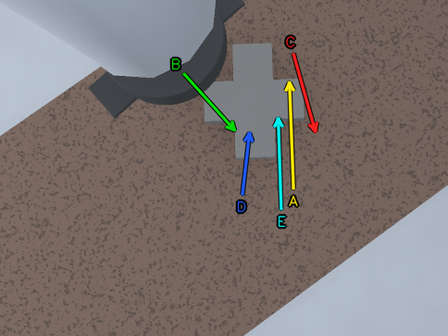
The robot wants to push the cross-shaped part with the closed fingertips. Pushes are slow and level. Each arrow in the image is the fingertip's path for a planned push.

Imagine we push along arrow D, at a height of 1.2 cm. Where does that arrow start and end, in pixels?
From (242, 194) to (249, 133)

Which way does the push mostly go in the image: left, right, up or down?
up

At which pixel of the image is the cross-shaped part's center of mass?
(254, 101)

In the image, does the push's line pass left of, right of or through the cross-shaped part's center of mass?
Through it

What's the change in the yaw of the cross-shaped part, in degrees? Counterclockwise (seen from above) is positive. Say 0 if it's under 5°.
0
